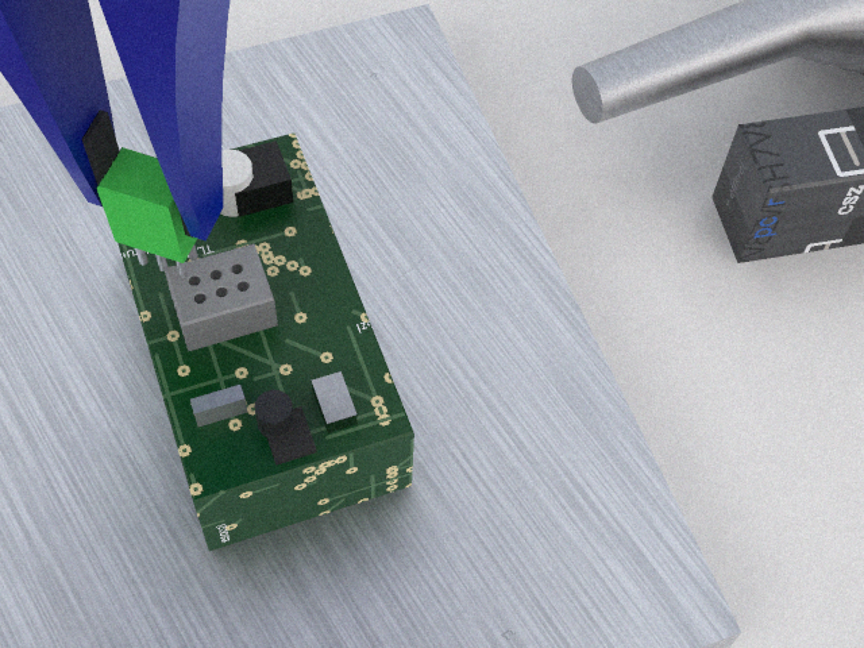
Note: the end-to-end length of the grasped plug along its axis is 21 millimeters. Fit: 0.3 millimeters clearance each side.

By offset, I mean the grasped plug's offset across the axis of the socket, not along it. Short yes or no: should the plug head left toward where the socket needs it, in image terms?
No
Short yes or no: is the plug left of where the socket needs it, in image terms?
Yes
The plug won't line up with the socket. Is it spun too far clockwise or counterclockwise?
It's spun 40° too far clockwise.
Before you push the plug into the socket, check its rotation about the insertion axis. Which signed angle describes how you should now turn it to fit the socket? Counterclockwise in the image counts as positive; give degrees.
+40°
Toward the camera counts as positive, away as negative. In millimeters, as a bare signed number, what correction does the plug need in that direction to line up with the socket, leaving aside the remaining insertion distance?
4.8
